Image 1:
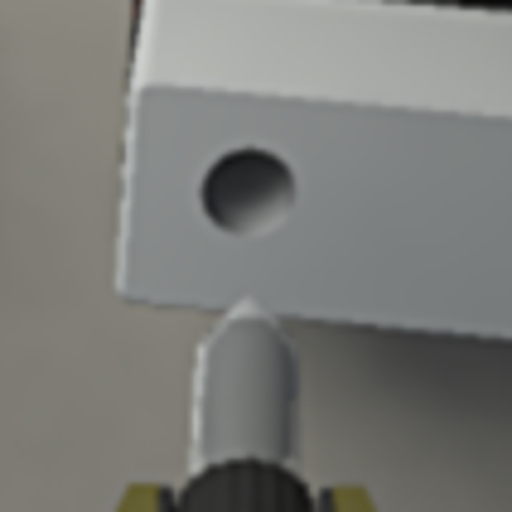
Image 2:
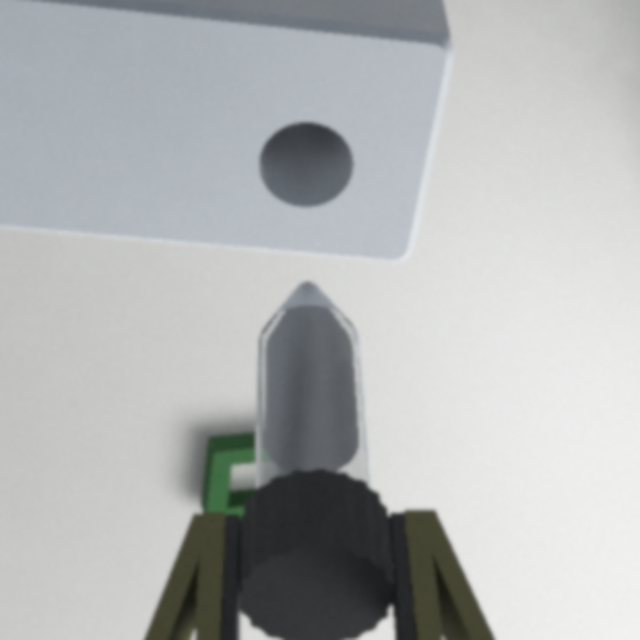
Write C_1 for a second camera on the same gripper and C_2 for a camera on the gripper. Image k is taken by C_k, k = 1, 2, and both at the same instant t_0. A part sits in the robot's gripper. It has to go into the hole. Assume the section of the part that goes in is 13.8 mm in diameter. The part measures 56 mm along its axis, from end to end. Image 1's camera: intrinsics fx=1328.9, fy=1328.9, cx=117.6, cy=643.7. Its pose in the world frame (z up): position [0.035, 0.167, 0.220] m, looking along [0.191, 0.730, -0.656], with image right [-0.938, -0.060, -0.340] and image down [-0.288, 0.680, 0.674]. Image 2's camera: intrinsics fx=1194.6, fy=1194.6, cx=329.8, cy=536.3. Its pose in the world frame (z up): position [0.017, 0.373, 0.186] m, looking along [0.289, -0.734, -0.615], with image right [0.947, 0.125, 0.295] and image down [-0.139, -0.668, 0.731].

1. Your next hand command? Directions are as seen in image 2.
It's lined up and straight, so slide it straight in.
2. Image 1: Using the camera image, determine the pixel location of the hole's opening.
(248, 193)
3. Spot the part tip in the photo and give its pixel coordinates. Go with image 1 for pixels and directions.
(248, 308)
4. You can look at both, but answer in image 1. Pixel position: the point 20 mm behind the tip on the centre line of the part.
(247, 392)
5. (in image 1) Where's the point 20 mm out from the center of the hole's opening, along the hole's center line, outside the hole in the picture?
(247, 259)
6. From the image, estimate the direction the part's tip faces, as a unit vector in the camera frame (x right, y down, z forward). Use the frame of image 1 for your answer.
[0.08, -0.73, 0.68]
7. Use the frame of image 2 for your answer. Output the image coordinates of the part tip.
(307, 291)
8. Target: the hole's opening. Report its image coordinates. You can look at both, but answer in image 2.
(306, 165)
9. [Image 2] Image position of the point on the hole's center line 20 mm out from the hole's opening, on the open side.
(308, 238)
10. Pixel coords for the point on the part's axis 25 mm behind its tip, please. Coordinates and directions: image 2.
(311, 410)
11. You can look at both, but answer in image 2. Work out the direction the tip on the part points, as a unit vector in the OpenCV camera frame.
[-0.03, -0.74, 0.67]
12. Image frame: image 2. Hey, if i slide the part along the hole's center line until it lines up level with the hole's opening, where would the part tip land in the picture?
(303, 165)
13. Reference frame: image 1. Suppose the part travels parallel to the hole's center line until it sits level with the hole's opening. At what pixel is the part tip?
(251, 193)
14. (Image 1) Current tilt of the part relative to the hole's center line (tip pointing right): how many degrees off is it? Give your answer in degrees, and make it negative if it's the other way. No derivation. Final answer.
0
